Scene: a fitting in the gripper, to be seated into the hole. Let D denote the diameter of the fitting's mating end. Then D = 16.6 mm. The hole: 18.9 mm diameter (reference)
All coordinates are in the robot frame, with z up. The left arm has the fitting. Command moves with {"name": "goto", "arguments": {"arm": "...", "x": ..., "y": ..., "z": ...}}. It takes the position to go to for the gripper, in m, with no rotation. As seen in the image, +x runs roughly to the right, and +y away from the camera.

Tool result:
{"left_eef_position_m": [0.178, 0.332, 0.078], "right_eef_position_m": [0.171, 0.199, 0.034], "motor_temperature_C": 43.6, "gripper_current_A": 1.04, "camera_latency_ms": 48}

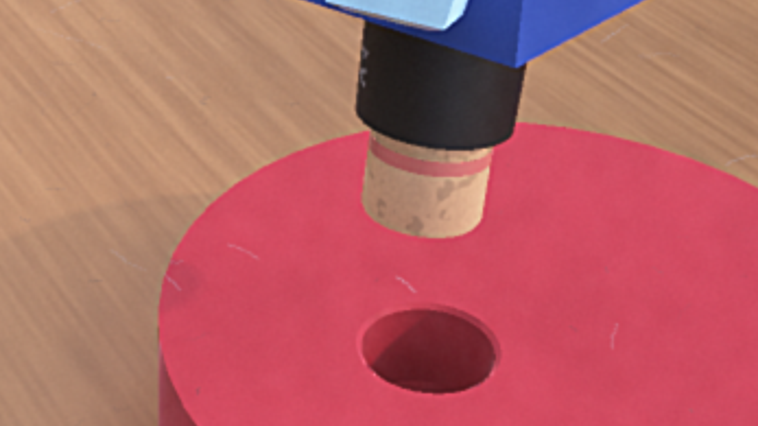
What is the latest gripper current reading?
1.04 A
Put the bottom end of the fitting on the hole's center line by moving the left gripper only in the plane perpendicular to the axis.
{"name": "goto", "arguments": {"arm": "left", "x": 0.181, "y": 0.328, "z": 0.078}}
